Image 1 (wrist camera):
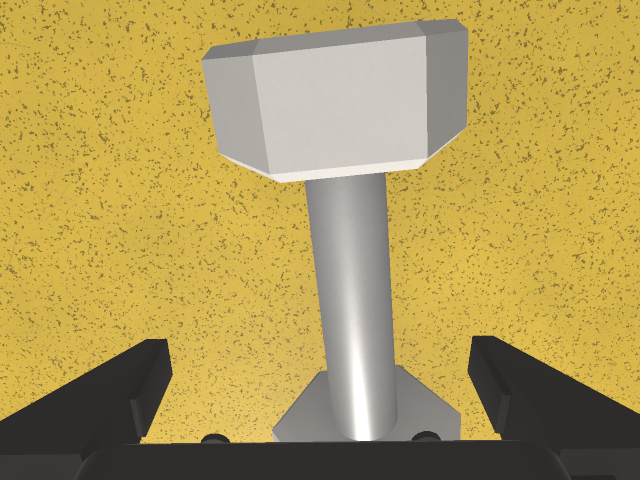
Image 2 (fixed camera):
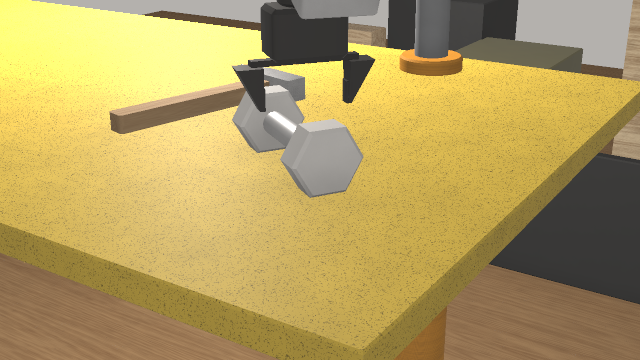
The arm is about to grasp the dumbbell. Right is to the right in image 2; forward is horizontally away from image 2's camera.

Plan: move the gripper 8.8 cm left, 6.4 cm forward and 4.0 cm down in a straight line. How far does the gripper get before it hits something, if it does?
About 6.1 cm
